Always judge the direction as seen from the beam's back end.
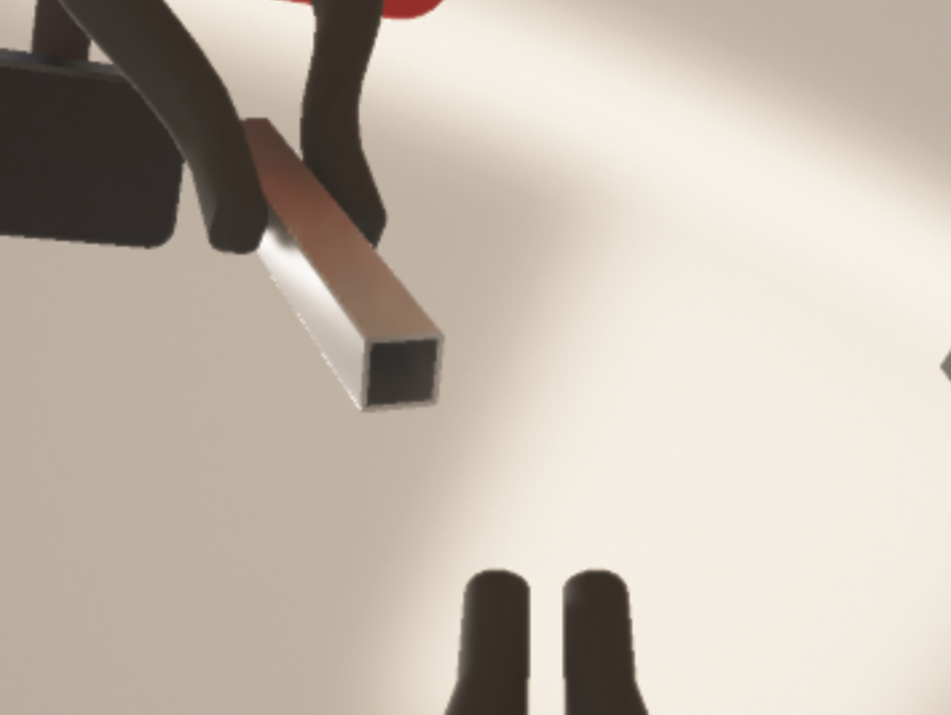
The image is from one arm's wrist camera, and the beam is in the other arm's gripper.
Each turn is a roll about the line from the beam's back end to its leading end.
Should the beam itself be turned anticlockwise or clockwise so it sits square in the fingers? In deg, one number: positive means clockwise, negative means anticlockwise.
-9
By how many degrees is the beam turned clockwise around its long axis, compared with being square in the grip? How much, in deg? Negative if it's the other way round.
+9
